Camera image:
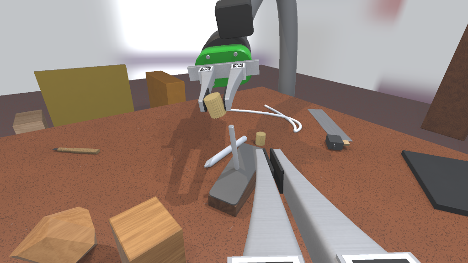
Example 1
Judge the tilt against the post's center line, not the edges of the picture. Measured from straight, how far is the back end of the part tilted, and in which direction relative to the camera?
9°, away from the camera
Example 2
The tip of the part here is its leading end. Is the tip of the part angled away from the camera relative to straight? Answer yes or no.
no
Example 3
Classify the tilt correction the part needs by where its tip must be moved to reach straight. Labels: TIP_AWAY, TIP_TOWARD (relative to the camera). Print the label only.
TIP_AWAY
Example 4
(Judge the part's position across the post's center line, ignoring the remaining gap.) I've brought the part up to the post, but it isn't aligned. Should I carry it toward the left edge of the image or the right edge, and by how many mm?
The right edge, 9.6 mm
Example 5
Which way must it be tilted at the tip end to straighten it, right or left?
left
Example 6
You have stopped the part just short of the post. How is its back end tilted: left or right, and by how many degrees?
Left, 12°
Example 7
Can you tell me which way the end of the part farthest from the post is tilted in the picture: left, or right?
Left
